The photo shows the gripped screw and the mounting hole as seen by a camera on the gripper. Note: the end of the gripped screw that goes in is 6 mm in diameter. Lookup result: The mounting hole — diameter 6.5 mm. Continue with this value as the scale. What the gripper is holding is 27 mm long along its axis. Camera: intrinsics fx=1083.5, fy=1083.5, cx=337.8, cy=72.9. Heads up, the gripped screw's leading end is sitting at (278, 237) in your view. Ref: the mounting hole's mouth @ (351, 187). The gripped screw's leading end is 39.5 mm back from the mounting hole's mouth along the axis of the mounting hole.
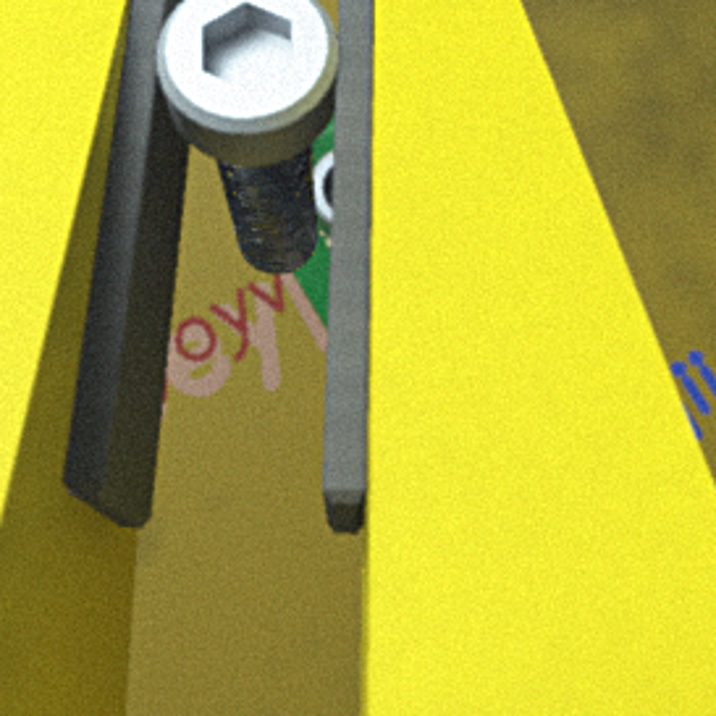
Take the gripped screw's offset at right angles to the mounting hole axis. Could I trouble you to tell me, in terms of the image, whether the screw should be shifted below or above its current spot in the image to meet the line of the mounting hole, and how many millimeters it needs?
Above, 9.5 mm
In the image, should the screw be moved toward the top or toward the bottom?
Top
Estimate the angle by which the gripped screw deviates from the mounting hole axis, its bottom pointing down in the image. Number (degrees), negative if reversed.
15
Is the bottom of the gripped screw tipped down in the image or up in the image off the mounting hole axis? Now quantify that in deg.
down, 15°
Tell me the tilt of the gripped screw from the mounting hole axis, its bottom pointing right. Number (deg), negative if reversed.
1
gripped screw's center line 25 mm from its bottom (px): (250, 67)
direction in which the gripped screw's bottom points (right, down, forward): [0.01, 0.49, 0.87]
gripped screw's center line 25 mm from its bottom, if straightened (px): (254, 187)
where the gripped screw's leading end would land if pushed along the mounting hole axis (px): (295, 274)
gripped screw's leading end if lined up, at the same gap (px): (361, 110)
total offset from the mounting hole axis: 11.2 mm
